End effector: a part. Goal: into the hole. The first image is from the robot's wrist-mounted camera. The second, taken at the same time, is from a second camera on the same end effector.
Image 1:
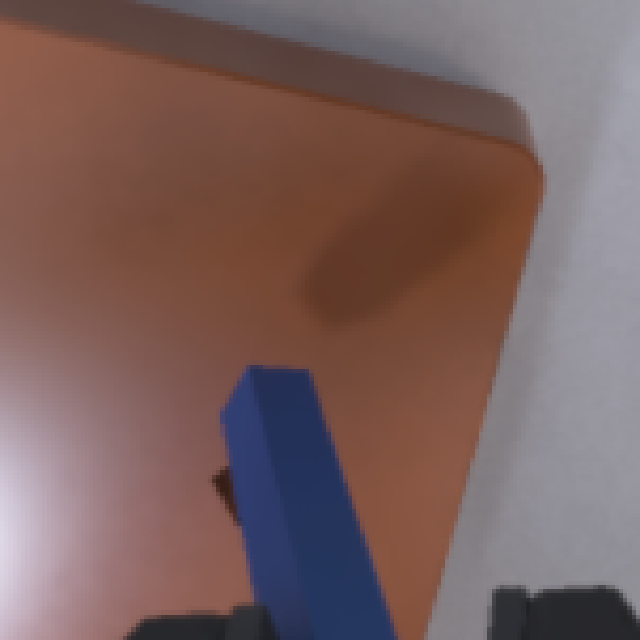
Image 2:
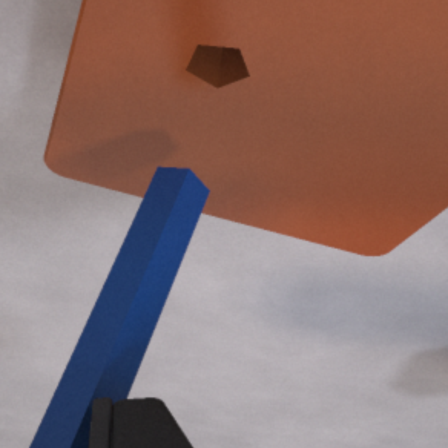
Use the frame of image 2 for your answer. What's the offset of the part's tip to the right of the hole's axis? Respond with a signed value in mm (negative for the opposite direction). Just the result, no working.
-2.6
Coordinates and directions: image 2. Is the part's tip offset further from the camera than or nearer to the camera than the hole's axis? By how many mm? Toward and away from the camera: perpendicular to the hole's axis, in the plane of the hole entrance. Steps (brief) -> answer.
Image 2: tip at [181, 183], hole at [218, 66]
Image 1: tip at [271, 403], hole at [260, 487]
Let g be the gap along the axis, d the offset away from image 2's camera, and s the offset to the right in image 2
s ≈ -2.6 mm
In image 2 it looks 16.0 mm out along the axis: 0.75 g + 0.66 d + 0.01 s = 16.0
In image 1 it looks -6.8 mm out along the axis: 0.47 g - 0.85 d + 0.22 s = -6.8
Solving: g = 10.0 mm, d = 12.9 mm
Answer: 12.9 mm further
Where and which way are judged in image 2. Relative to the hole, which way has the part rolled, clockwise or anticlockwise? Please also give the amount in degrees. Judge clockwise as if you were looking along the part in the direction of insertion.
20° anticlockwise
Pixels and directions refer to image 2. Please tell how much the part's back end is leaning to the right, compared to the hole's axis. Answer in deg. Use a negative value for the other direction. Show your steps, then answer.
Tip at [181, 183]
30 mm back along its center line: [94, 386]
If it were straight, that would be at [149, 401]
The difference has a component of 55.7 px to the left
At about 8.75 px/mm, that's 55.7 / 8.75 = 6.4 mm
Its back end leans asin(6.4 / 30) = 12° that way, so its tip points to the right
Answer: -12
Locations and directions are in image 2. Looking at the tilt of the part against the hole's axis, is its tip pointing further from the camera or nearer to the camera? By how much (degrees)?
2° further
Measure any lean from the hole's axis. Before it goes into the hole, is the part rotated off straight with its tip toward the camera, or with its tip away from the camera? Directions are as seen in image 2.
It's rotated with its tip away from the camera.
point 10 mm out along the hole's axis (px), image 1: [246, 543]
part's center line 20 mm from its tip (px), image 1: [304, 528]
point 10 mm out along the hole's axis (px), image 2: [209, 129]
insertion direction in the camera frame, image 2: [0.09, -0.87, 0.48]
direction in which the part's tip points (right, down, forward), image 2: [0.30, -0.80, 0.51]
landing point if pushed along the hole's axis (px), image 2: [190, 123]
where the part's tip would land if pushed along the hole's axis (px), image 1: [284, 356]
